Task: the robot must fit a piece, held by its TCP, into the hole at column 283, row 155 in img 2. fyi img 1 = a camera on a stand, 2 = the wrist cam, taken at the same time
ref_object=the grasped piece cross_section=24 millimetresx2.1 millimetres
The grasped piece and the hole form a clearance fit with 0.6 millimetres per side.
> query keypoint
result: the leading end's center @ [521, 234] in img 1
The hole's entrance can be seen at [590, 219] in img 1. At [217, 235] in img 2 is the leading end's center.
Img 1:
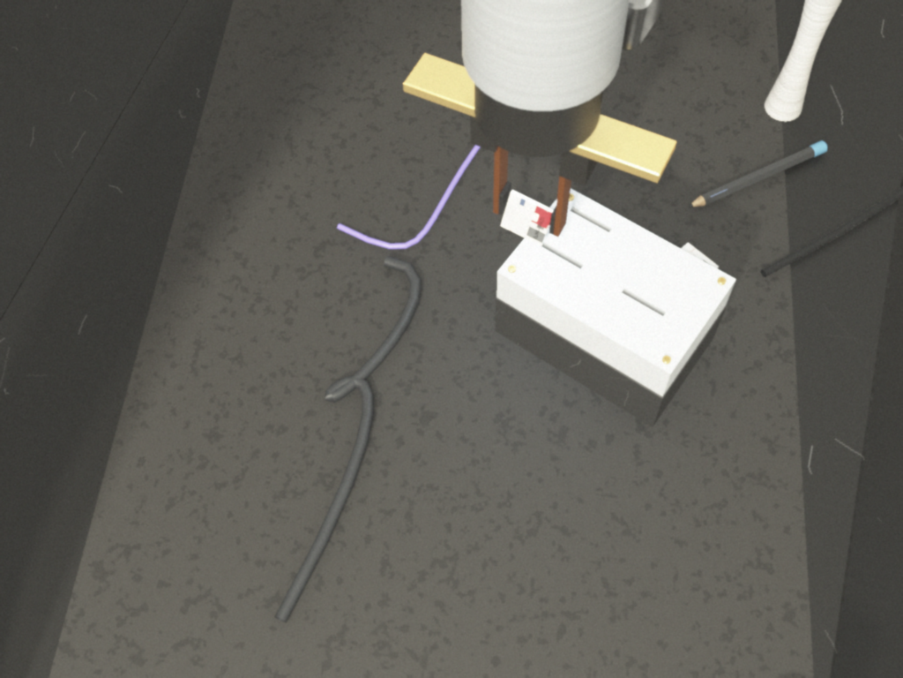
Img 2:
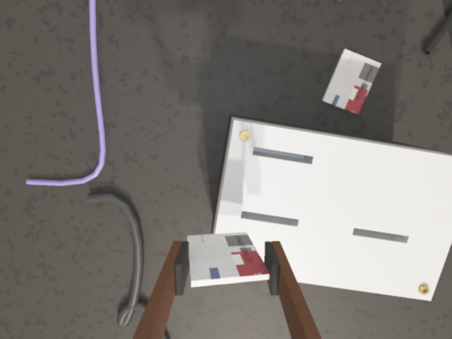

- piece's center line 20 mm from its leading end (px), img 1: [528, 214]
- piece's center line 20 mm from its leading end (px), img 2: [225, 260]
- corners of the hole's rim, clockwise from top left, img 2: [253, 146], [313, 156], [311, 164], [252, 154]
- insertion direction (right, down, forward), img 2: [-0.01, -0.22, 0.98]
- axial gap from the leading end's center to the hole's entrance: 9.7 mm
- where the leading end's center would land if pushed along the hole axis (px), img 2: [217, 226]
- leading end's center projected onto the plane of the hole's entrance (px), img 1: [520, 244]

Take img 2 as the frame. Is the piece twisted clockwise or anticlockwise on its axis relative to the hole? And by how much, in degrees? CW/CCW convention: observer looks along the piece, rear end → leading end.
9 degrees anticlockwise

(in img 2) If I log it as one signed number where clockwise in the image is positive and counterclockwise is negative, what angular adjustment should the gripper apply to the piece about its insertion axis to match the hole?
9°

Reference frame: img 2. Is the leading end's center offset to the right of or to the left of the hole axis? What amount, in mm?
35.4 mm left

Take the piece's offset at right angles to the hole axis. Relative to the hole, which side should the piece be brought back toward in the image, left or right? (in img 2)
Right

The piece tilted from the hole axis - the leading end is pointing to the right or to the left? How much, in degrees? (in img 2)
9 degrees left

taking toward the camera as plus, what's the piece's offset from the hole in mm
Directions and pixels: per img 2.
-21.5 mm

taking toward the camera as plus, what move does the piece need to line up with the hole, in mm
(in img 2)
+21.5 mm

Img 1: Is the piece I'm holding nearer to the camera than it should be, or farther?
It's nearer than it should be.

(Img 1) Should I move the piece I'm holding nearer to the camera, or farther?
I should move it farther.
